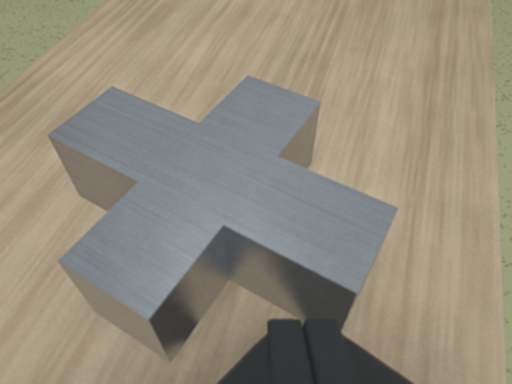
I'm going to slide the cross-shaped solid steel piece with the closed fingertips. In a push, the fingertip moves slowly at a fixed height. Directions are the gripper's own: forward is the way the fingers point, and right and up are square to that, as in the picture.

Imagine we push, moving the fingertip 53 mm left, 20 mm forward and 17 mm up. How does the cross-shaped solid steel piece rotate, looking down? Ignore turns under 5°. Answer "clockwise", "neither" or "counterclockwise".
clockwise

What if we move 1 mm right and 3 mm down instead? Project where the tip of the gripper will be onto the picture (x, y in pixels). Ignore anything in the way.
[304, 361]
